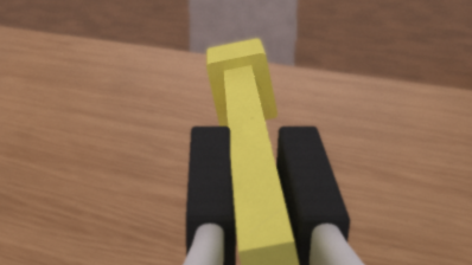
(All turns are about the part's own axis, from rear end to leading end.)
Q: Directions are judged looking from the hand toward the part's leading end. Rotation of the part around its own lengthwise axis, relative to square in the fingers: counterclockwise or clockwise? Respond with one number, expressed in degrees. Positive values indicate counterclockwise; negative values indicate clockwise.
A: 12
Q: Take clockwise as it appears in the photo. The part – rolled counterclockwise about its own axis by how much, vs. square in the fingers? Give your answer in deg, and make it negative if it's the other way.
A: 12
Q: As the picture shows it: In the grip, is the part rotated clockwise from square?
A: No
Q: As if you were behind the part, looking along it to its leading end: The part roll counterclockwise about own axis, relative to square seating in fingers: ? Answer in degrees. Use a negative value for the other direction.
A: 12
